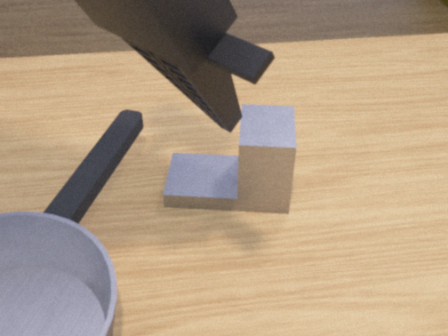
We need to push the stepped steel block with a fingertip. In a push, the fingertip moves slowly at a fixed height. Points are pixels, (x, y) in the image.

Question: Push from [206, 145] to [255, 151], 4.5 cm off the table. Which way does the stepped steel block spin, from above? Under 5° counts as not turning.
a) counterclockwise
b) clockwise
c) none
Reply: c
